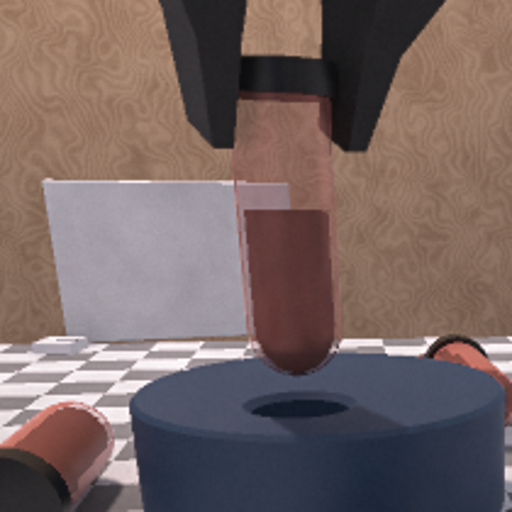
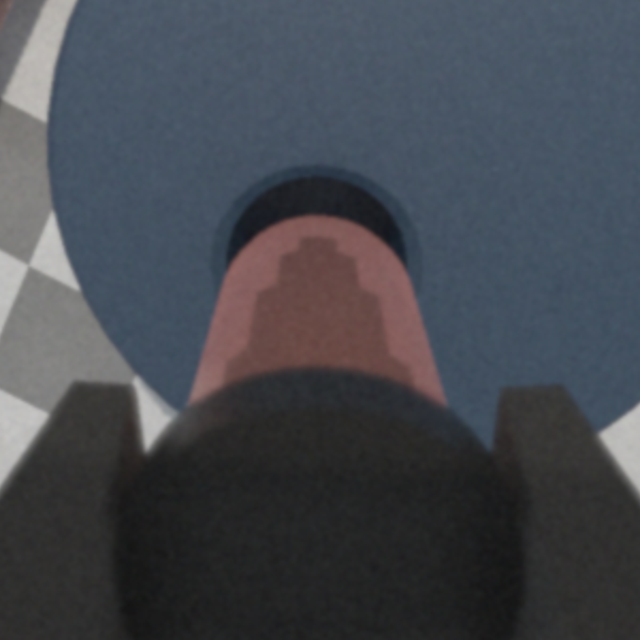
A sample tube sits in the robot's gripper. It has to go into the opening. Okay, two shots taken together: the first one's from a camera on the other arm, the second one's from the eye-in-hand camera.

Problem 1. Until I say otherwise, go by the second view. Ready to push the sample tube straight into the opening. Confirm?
Yes. It's lined up and straight, so slide it straight in.
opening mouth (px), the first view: (300, 403)
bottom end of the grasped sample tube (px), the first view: (298, 374)
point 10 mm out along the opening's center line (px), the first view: (297, 366)
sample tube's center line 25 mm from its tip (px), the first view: (291, 275)
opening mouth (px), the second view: (316, 268)
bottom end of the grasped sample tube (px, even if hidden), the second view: (317, 284)
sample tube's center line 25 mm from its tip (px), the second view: (317, 350)
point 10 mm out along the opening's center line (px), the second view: (316, 289)
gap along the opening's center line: 7.9 mm
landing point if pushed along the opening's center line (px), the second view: (317, 267)
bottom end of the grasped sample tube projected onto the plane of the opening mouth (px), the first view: (300, 403)
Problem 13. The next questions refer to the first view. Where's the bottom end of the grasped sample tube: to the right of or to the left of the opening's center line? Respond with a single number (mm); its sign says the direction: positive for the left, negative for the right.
-0.1
